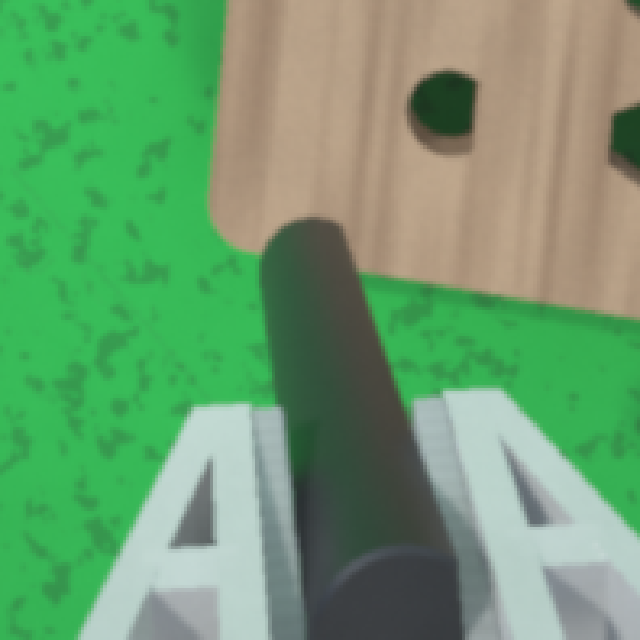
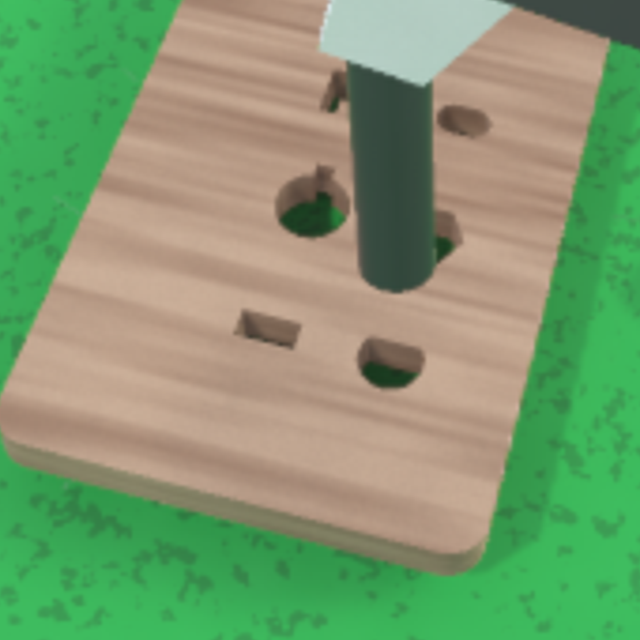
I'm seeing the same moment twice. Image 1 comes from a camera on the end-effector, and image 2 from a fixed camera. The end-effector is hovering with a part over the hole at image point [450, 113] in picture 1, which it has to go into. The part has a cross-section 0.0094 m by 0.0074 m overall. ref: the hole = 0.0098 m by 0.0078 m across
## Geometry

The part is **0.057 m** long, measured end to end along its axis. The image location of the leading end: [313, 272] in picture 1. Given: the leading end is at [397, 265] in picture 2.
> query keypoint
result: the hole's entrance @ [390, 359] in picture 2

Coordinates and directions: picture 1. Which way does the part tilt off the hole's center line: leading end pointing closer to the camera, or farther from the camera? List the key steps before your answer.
If it were straight, the part would be seen about 22° from end-on
It's seen about 17° from end-on
Its tail end leans 22 - 17 = 5° closer to the camera, so its leading end points farther from the camera
=> Farther

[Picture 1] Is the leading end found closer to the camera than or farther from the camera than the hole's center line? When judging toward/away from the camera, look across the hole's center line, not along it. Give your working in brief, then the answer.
Picture 1: leading end at [313, 272], hole at [450, 113]
Picture 2: leading end at [397, 265], hole at [390, 359]
Let g be the gap along the axis, d the offset away from picture 1's camera, and s the offset to the right in picture 1
s ≈ -10.9 mm
In picture 1 it looks 13.8 mm out along the axis: 0.28 g + 0.95 d + 0.11 s = 13.8
In picture 2 it looks 11.2 mm out along the axis: 0.49 g - 0.21 d + 0.85 s = 11.2
Solving: g = 43.1 mm, d = 3.1 mm
=> Farther

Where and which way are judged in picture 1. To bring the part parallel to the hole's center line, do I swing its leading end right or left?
Right

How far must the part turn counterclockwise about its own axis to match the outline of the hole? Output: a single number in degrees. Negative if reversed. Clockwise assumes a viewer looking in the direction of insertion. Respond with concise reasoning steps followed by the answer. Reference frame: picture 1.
Across its leading end, its midline runs from [269, 275] to [356, 269]
Matched to the hole, that would run from [269, 267] to [356, 277]
So it's rolled about 10° counterclockwise
=> -10
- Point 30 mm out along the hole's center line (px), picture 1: [448, 207]
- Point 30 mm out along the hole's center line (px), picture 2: [396, 245]
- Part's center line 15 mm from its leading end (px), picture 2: [393, 176]
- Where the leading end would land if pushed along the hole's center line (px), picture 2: [388, 431]
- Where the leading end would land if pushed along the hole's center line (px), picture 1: [349, 122]

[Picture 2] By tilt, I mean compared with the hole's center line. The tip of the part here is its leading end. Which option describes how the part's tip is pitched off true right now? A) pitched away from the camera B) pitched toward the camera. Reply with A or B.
B

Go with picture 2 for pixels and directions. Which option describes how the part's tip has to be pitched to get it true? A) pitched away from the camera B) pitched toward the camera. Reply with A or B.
A
